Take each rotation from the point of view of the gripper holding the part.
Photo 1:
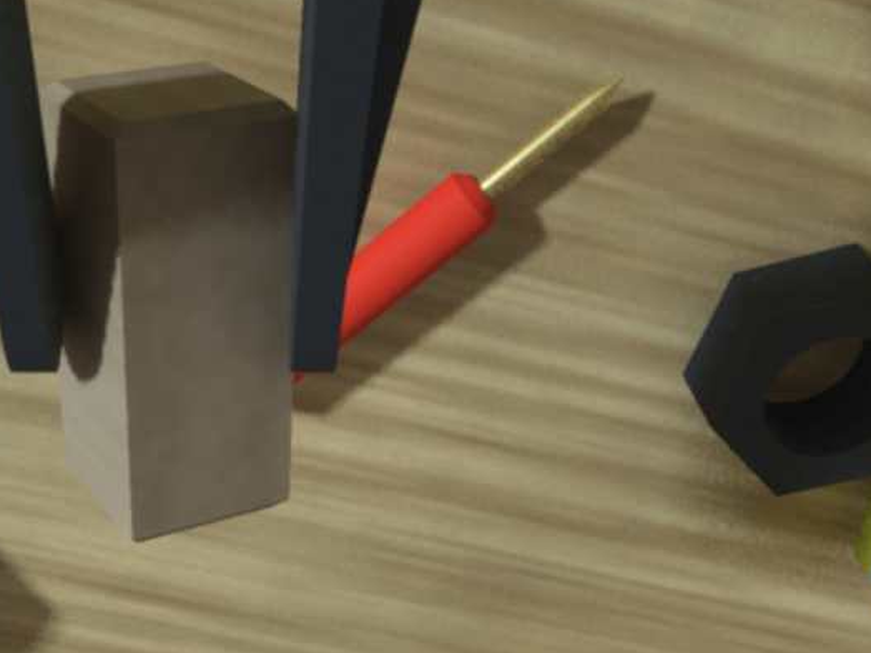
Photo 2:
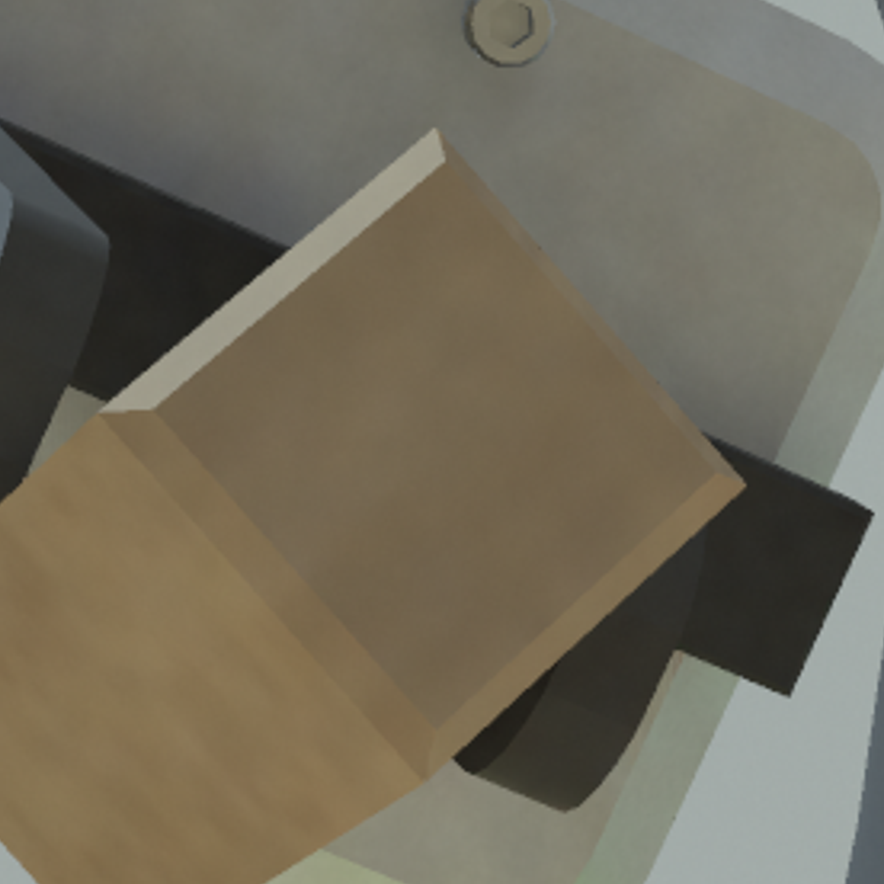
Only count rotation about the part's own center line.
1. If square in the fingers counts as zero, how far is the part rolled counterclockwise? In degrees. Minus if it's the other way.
+27.2

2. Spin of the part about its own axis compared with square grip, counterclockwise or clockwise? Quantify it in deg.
Counterclockwise, 27.2°
